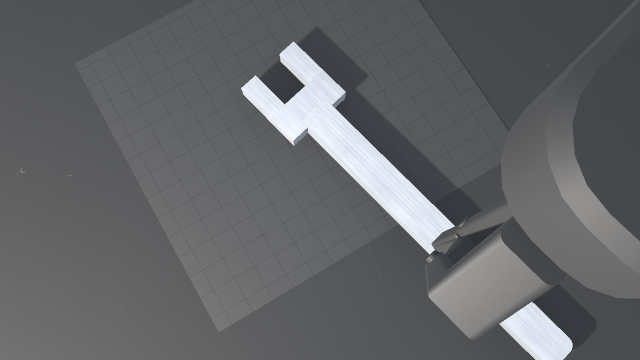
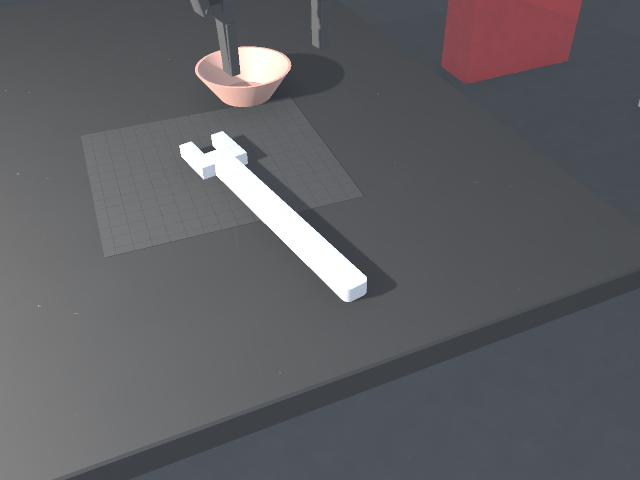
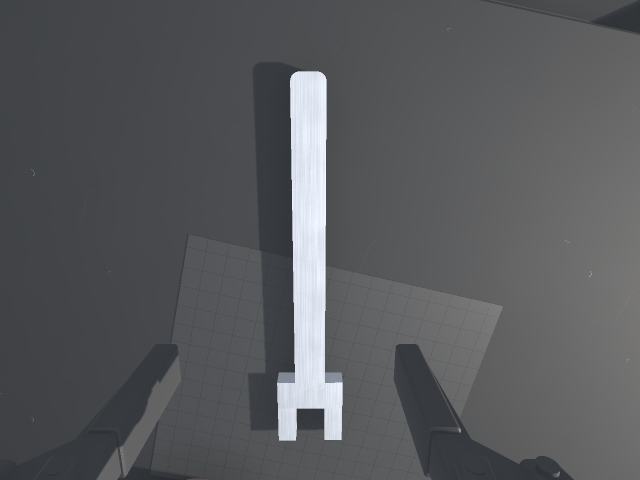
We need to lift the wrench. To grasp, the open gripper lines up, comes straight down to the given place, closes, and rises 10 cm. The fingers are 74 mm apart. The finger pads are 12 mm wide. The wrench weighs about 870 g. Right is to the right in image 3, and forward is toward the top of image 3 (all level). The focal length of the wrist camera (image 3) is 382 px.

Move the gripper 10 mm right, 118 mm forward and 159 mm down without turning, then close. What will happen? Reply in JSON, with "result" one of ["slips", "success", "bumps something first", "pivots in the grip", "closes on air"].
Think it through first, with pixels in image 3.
Open fingertips: (260, 73) and (371, 74)
Their height above the table: 8 mm
Way in: clear.
The fingers overlap it by 6 mm from their tips.
Width at the pads: 23 mm
Once gripped, the pads press on it head-on.
Weight: about 870 g
Center of mass: (309, 292), 155 mm horizontally from the middle of where it's gripped
That's more twist than the pads can resist.
Answer: {"result": "pivots in the grip"}
